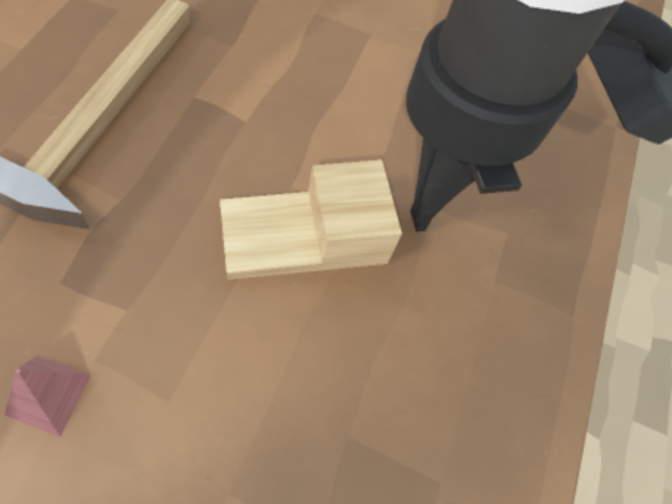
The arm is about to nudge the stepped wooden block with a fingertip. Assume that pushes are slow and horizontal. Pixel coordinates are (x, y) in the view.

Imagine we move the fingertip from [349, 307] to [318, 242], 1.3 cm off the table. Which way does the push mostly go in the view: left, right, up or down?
up

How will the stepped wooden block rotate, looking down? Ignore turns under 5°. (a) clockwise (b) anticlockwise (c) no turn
a
